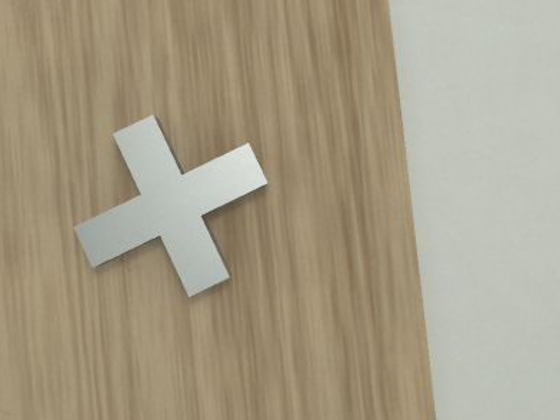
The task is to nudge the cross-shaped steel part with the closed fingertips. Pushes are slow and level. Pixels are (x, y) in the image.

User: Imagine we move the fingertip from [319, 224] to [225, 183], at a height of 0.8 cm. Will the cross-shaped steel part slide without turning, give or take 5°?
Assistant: No
